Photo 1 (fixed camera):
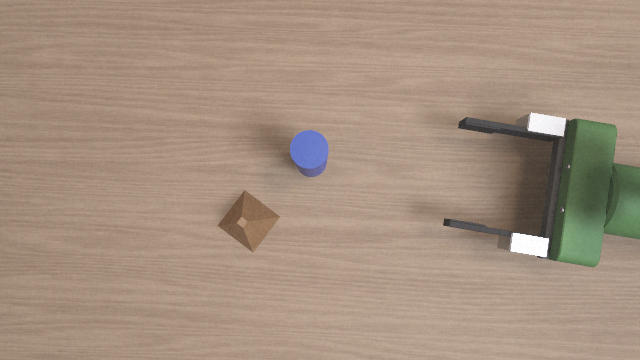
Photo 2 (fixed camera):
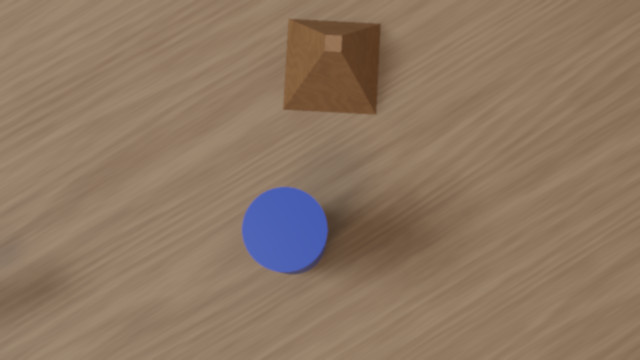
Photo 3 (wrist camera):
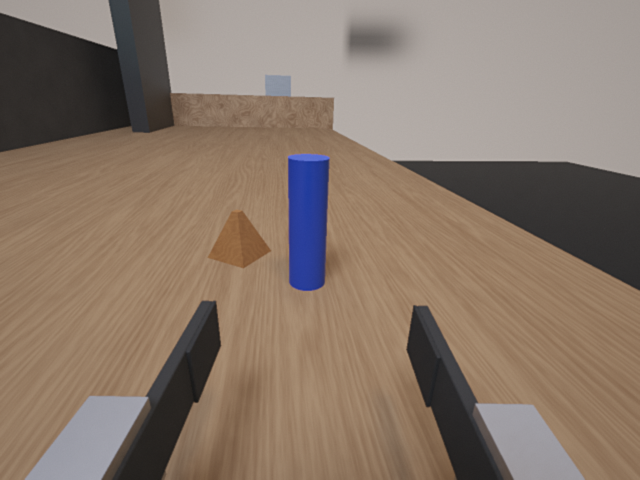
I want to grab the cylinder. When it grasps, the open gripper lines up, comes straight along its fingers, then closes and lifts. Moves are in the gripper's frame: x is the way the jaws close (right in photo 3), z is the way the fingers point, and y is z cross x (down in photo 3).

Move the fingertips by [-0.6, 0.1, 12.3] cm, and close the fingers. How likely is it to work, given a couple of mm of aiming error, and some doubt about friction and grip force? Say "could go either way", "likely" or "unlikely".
likely
